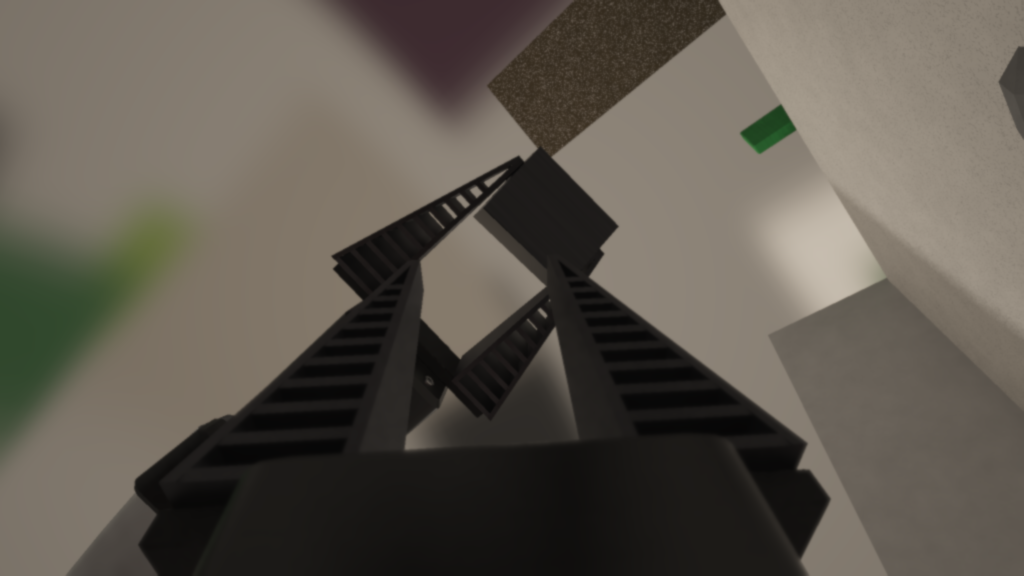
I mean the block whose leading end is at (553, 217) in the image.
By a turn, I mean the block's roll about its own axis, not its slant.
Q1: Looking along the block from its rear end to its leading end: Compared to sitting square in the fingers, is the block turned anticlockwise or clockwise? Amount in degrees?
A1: Clockwise, 5 deg
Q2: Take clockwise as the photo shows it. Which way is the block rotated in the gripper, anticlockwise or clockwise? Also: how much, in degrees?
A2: Anticlockwise, 5 deg
